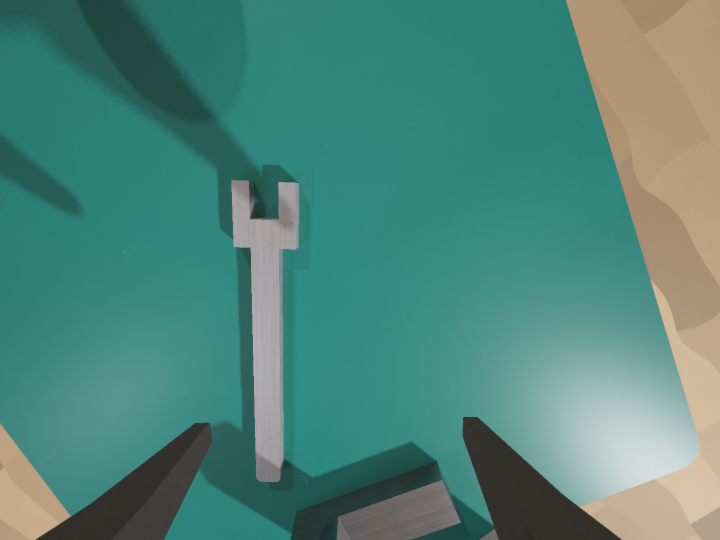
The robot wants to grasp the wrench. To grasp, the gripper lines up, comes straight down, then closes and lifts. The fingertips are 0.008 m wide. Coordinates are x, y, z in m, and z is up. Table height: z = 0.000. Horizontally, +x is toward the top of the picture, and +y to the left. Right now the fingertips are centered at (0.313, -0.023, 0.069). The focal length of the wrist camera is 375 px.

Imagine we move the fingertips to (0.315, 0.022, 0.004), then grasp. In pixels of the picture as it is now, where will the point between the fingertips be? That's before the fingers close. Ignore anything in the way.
(256, 343)

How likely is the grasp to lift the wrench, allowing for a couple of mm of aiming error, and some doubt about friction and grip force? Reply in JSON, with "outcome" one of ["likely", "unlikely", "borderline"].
{"outcome": "likely"}
